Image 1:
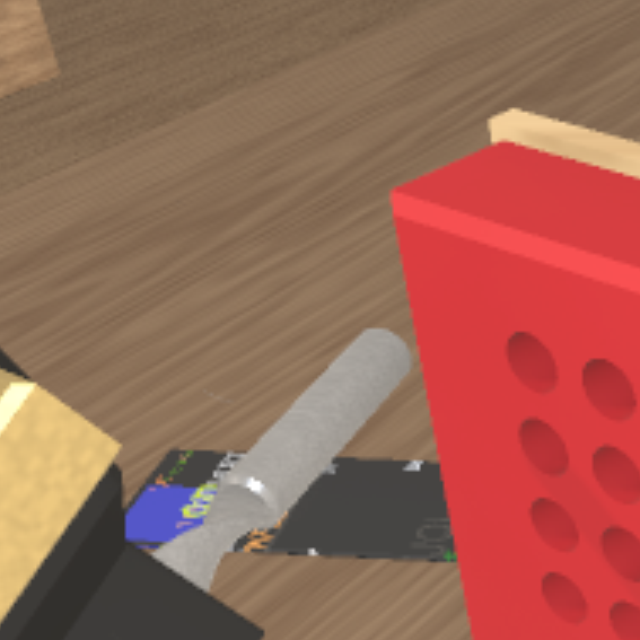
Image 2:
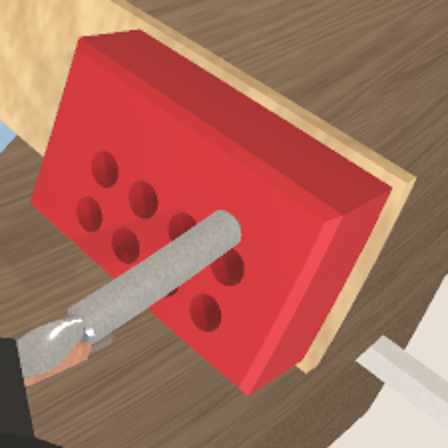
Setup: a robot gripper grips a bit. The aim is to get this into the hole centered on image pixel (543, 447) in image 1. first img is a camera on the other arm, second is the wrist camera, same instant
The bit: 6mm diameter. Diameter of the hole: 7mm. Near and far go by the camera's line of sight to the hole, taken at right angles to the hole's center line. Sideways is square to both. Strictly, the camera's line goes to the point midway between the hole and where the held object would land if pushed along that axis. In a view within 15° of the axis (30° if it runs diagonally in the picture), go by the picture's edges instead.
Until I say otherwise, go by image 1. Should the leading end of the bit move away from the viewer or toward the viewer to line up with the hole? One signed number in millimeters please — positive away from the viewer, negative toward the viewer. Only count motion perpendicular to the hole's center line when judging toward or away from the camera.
-3

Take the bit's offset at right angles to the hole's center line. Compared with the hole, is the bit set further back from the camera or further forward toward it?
Further back

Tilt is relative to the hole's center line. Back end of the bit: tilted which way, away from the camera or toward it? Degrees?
Toward the camera, 15.6°

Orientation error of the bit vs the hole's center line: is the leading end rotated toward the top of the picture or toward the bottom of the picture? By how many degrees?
12.9° up

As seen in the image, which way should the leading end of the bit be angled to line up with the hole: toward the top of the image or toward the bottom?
bottom

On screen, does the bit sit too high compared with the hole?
Yes

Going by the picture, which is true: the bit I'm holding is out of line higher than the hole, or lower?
higher

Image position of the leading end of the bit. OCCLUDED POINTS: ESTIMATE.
(386,350)

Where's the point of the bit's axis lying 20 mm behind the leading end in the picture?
(293,453)

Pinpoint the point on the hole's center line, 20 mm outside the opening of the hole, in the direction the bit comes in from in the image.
(409,534)

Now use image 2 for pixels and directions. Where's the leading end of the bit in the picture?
(229,225)

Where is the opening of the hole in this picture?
(183,232)

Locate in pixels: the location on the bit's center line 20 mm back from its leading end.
(128,295)

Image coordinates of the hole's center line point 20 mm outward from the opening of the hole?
(100,263)

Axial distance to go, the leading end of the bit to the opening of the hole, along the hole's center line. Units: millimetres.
8 mm

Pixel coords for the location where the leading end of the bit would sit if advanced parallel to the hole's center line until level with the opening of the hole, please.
(261,211)

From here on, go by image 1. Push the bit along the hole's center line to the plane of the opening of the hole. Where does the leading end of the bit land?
(444,320)

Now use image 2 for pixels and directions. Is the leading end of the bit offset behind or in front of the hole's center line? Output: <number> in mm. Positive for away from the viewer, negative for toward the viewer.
-17

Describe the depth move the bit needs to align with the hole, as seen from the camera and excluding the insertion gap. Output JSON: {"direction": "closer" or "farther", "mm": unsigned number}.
{"direction": "farther", "mm": 17}
